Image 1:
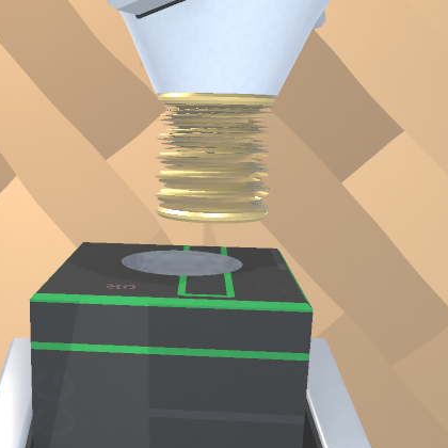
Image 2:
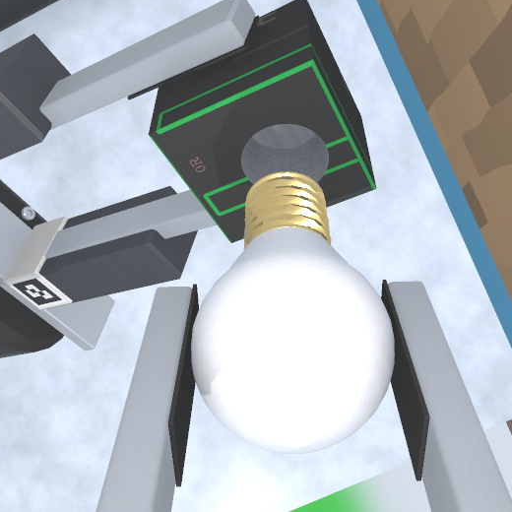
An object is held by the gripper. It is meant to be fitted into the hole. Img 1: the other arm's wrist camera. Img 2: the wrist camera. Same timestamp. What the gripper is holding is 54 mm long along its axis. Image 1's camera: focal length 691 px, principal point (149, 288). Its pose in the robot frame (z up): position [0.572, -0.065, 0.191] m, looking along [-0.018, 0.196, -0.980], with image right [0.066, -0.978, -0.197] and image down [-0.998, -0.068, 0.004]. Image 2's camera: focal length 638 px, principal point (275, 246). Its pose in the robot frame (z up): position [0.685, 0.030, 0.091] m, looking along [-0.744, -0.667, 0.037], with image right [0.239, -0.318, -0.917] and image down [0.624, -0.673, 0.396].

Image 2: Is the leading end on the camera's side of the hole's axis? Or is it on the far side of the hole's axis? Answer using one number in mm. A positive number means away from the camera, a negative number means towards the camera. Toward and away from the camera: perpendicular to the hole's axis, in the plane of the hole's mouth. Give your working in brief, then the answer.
Image 2: leading end at (285, 201), hole at (285, 161)
Image 1: leading end at (211, 215), hole at (181, 261)
Let g be the gap along the axis, d the offset away from image 2's camera, and s the offset to the right in image 2
s ≈ -0.4 mm
In image 2 it looks 8.3 mm out along the axis: 0.6 g + 0.8 d = 8.3
In image 1 it looks 6.9 mm out along the axis: 0.98 g - 0.09 d + 0.19 s = 6.9
Solving: g = 7.6 mm, d = 4.7 mm
Answer: 4.7

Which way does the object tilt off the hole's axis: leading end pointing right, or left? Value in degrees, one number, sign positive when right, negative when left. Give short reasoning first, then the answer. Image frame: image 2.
Leading end at (285, 201)
50 mm back along its center line: (295, 417)
If it were straight, that would be at (295, 417)
The difference has a component of 0.0 px right
At about 6.64 px/mm, that's 0.0 / 6.64 = 0.0 mm
Its rear end leans asin(0.0 / 50) = 0° that way
Answer: 0
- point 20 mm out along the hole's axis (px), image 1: (185, 127)
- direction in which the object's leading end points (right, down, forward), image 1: [-0.02, 0.97, 0.24]
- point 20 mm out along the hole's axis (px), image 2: (288, 225)
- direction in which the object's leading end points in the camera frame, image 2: [-0.02, -0.70, 0.71]
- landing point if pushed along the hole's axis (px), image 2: (284, 178)
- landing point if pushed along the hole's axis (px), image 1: (209, 265)
